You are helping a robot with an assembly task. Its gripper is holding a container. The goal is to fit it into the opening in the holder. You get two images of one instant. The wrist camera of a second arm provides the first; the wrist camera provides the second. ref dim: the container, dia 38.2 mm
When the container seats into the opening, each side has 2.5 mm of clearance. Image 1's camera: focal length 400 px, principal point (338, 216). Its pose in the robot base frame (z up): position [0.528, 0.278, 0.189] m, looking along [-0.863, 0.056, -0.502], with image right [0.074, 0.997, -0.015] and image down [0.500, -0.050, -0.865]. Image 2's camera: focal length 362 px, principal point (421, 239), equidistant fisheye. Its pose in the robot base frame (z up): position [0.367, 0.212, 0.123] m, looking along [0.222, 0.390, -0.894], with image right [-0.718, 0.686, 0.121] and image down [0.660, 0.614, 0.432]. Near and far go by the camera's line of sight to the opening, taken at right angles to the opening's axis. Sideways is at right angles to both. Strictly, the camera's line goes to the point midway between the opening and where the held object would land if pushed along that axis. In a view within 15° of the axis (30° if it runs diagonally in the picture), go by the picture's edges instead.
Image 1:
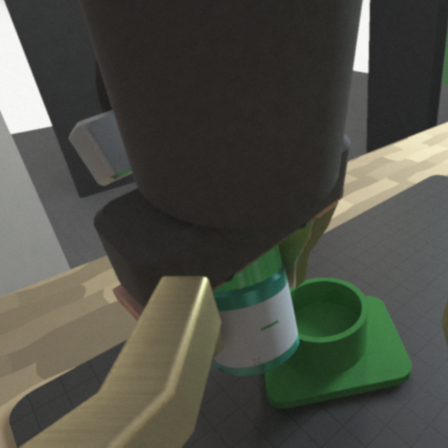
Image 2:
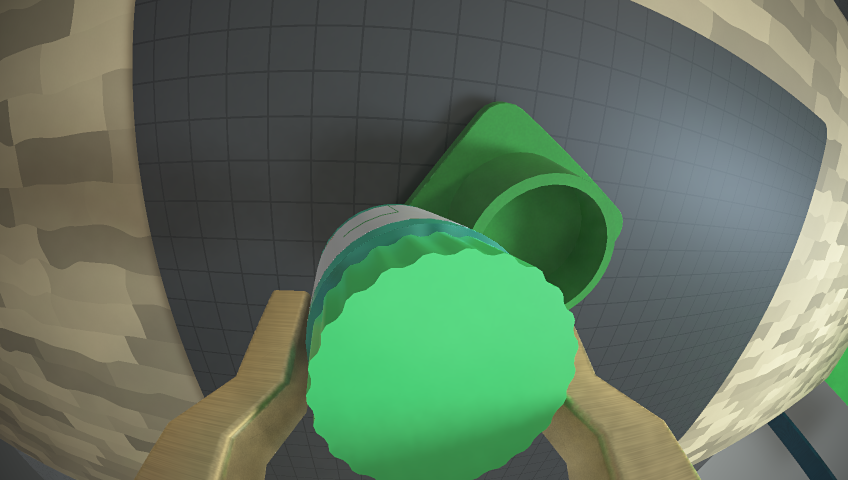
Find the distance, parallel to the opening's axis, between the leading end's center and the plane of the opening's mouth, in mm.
5.0 mm
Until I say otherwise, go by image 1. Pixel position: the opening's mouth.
(322, 306)
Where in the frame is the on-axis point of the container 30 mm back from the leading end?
(244, 292)
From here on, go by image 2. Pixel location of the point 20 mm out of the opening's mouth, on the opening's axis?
(577, 293)
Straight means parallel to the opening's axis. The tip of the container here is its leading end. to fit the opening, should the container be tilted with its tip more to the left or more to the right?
right
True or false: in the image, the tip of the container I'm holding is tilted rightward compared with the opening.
False
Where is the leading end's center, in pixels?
(392, 278)
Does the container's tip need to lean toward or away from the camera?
It needs to lean toward the camera.
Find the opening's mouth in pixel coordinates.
(545, 255)
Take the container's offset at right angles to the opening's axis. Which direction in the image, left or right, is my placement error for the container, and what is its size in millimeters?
Left, 39.9 mm
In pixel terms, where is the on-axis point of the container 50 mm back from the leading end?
(451, 384)
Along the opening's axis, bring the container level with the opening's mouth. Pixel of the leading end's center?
(391, 268)
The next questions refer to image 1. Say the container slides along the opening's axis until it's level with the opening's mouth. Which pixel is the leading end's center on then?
(259, 359)
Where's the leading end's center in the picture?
(258, 351)
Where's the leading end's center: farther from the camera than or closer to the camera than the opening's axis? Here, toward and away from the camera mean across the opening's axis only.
closer
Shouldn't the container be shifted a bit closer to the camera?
No
